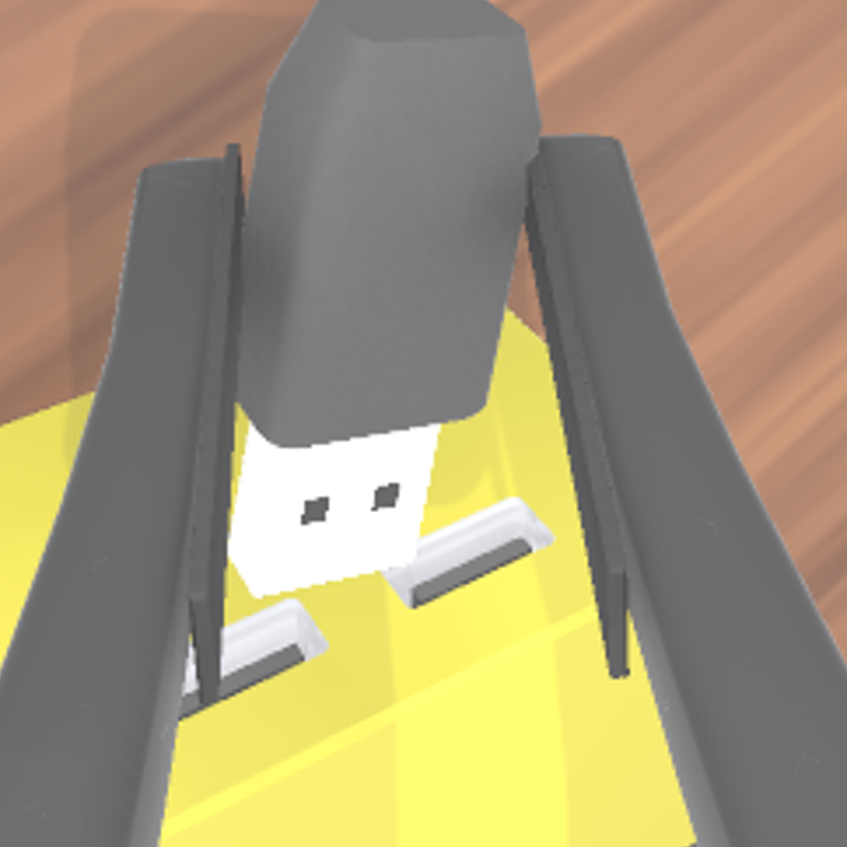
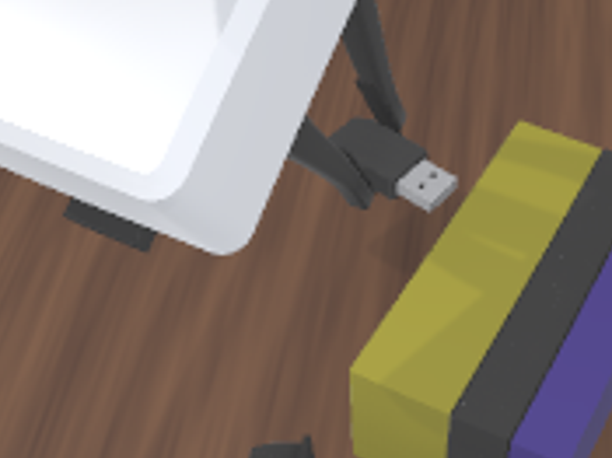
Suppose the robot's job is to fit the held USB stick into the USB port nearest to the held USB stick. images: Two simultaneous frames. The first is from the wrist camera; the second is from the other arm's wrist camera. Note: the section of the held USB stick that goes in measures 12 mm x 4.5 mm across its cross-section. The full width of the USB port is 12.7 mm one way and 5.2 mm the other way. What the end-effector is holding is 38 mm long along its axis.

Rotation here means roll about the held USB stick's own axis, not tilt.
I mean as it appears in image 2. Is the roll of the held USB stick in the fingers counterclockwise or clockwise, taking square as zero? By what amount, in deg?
28° clockwise

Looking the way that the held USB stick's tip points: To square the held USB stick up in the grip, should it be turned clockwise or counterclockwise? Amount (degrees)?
28° clockwise

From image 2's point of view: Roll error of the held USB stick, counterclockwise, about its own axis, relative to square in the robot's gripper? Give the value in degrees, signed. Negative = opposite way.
-28

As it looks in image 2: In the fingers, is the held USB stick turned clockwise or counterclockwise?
clockwise
